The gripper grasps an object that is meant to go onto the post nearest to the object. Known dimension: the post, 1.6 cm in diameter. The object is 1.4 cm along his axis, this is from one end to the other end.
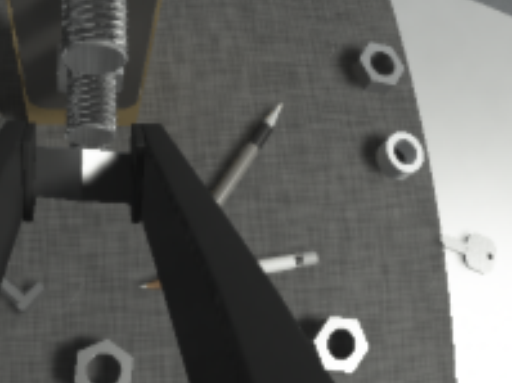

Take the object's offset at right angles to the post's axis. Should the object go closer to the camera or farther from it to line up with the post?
Farther
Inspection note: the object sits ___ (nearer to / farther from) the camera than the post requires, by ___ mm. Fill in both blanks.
Nearer to, 13 mm
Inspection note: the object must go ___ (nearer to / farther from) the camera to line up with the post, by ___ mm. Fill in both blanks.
Farther from, 13 mm
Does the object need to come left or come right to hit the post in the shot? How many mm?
Right, 2 mm
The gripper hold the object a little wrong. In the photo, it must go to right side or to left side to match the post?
Right side
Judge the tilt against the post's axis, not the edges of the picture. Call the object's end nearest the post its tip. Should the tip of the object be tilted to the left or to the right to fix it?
The tip should be tilted to the left.
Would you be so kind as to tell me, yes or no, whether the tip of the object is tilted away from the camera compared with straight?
No
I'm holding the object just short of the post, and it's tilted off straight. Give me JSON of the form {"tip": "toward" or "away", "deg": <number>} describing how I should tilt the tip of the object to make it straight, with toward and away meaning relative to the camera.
{"tip": "away", "deg": 20}
